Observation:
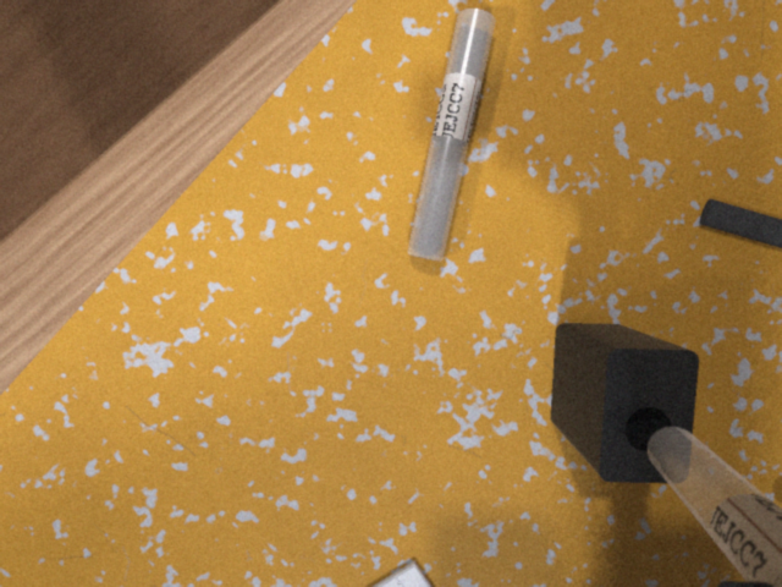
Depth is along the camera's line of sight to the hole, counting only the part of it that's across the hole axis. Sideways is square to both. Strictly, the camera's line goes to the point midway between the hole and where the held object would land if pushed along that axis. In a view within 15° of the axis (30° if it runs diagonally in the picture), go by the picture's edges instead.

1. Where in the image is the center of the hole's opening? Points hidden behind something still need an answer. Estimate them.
(648, 429)
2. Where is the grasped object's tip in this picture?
(672, 449)
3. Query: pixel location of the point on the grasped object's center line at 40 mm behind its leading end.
(746, 524)
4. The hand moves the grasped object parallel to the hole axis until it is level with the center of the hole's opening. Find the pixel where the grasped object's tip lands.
(650, 433)
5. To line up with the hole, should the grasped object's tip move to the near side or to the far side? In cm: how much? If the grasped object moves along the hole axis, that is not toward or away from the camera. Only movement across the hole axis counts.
near side, 0.14 cm
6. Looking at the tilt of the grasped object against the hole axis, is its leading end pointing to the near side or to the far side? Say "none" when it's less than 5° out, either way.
far side
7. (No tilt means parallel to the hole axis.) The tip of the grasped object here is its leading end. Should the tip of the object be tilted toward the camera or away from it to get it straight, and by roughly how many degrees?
Toward the camera, 13°
